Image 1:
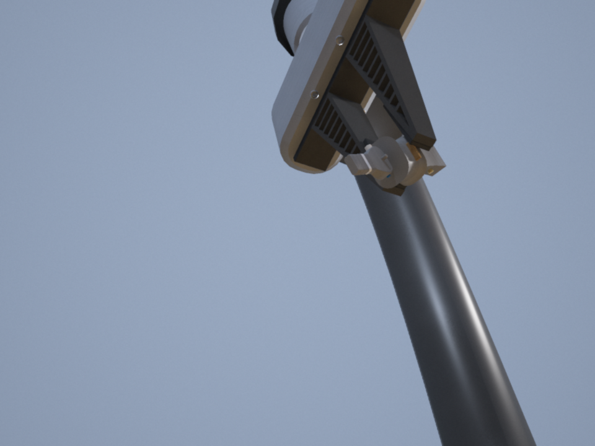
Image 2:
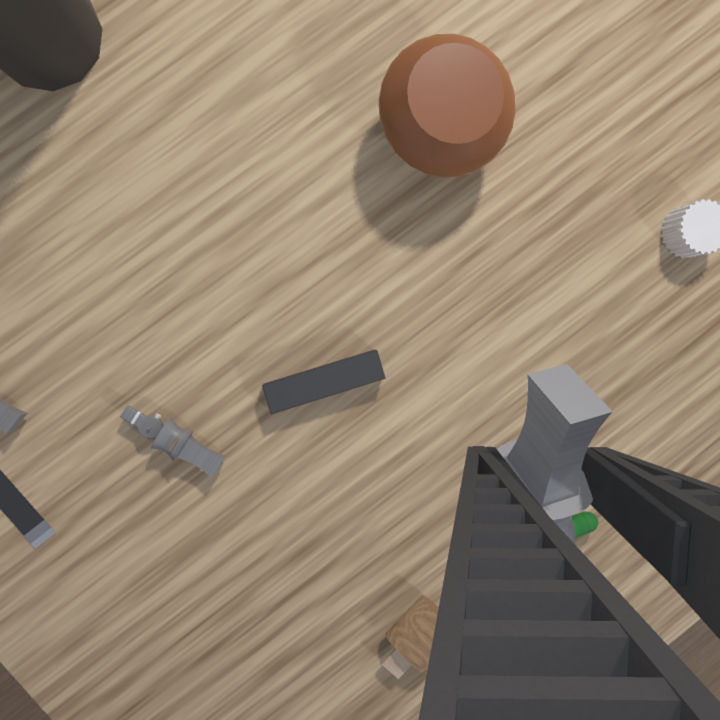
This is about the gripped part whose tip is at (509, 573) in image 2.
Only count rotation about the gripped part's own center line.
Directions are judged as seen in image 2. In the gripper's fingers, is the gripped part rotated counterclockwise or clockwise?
Counterclockwise

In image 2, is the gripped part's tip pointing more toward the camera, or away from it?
Away
